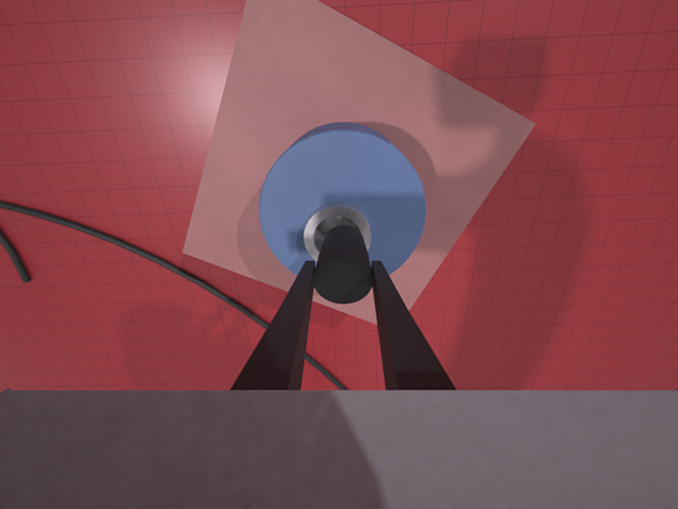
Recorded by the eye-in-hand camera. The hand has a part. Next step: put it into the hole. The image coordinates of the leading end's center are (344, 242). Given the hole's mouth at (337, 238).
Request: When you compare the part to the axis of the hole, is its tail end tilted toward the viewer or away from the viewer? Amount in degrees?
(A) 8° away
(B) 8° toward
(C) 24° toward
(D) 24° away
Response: A
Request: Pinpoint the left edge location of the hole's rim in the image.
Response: (313, 238)
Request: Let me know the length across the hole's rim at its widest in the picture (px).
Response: 48 px
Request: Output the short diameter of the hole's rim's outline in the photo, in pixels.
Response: 44 px
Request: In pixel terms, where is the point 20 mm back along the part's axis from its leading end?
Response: (343, 274)
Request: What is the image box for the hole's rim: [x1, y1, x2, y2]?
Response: [313, 215, 361, 260]
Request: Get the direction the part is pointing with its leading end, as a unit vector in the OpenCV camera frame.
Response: [0.02, -0.56, 0.83]
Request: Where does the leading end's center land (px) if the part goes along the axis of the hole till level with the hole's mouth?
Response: (344, 239)
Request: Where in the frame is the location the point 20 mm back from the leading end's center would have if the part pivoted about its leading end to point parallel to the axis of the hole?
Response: (344, 268)
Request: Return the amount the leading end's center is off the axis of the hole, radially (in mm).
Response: 3 mm
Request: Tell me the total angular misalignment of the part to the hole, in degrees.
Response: 8°
